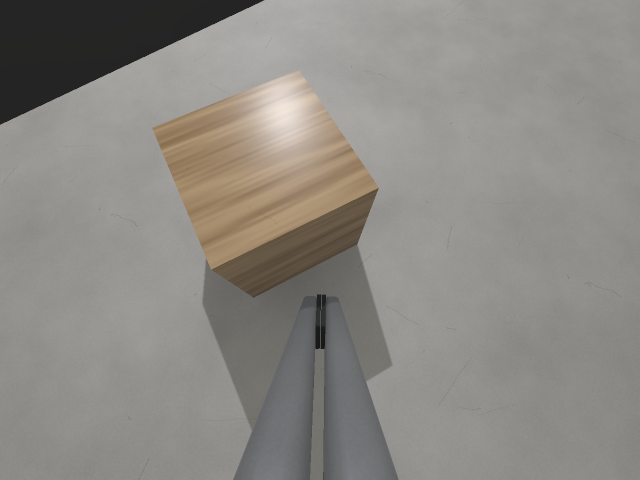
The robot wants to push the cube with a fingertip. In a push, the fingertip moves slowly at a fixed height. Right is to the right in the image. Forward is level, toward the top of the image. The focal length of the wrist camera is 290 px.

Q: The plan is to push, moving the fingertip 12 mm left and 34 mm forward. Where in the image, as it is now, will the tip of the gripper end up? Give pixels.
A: (293, 230)

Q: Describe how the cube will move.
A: It slides along with almost no turn.

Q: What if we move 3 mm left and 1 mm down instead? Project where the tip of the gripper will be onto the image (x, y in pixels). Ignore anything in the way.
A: (313, 305)
